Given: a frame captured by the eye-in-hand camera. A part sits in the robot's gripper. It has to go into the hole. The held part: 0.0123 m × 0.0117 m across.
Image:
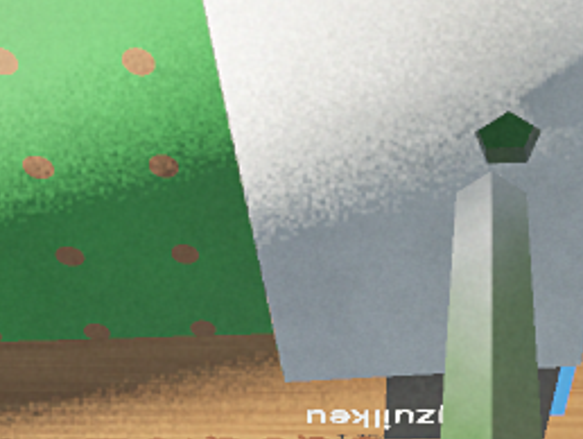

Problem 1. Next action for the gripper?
Tilt the part's back end 3° right and 8° to the far side, pivoting on its tip. Move the part 5 mm right and 2 mm to the far side. Then slide it straight in.
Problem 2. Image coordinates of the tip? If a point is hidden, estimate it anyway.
(491, 202)
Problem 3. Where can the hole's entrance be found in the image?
(508, 140)
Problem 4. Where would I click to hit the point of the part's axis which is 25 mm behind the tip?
(491, 289)
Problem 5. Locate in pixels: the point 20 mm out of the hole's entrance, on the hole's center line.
(518, 205)
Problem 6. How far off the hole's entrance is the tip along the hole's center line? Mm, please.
21 mm
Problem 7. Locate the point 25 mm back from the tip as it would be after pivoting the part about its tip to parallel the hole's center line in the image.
(503, 304)
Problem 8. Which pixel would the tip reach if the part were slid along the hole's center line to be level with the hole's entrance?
(483, 135)
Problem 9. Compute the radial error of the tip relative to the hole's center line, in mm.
5
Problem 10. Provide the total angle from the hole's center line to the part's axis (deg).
9
